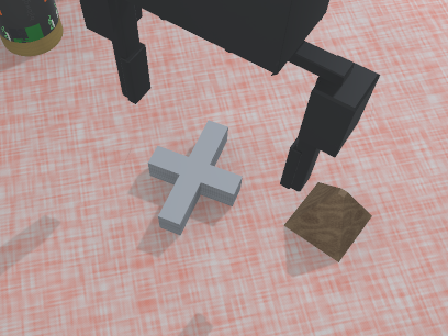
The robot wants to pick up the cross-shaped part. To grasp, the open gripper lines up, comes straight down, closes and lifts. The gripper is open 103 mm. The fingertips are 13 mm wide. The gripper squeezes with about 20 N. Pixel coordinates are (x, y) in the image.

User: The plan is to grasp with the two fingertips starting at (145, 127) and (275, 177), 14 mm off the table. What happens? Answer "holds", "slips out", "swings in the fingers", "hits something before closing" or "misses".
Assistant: holds
